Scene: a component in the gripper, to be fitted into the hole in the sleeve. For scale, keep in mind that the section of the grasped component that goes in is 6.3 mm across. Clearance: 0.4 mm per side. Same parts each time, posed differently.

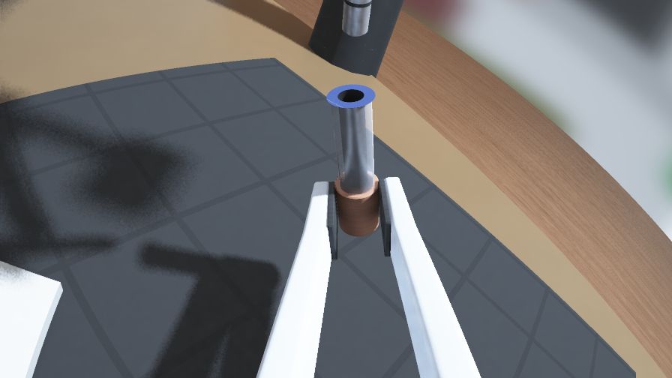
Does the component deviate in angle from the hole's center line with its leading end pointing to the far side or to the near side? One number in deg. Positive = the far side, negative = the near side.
+16

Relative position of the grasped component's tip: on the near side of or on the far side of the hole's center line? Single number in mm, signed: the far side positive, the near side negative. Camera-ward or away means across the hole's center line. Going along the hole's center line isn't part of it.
+2

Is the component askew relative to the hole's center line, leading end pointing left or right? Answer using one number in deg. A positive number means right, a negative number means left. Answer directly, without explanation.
-8

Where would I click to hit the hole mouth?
(350, 95)

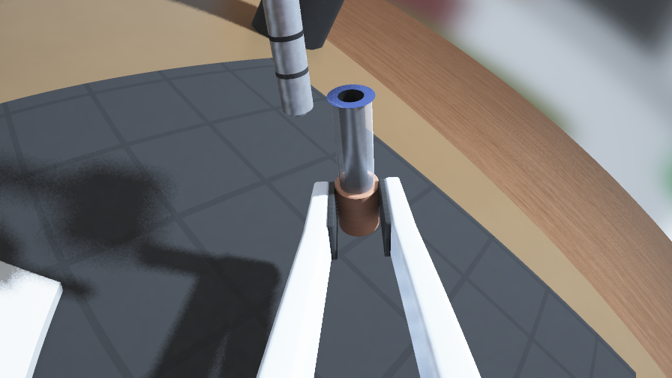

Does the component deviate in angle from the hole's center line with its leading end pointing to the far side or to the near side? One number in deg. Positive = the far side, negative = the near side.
0

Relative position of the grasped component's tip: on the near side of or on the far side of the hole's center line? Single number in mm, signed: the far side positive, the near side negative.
-21

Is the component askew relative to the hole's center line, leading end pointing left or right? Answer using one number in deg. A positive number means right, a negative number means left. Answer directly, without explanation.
0

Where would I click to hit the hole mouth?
(350, 95)

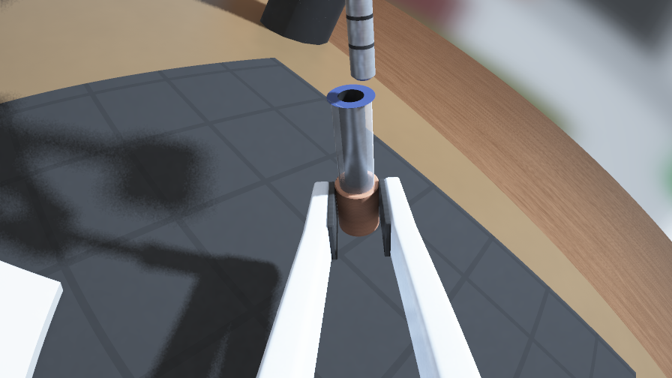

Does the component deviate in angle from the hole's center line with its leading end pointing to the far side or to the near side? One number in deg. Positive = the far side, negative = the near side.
0

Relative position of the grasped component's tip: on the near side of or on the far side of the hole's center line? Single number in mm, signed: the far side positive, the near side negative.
+1

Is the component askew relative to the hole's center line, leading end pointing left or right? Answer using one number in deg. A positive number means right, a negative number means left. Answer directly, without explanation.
0

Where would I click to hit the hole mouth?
(350, 95)

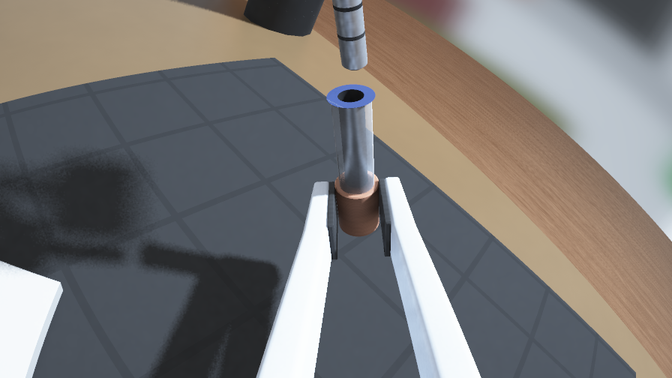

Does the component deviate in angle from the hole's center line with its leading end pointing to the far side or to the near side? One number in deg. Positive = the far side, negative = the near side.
+10

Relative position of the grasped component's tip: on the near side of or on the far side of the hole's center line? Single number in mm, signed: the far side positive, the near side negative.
-3

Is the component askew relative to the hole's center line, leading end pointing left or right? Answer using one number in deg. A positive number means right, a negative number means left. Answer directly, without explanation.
+2

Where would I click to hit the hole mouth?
(350, 95)
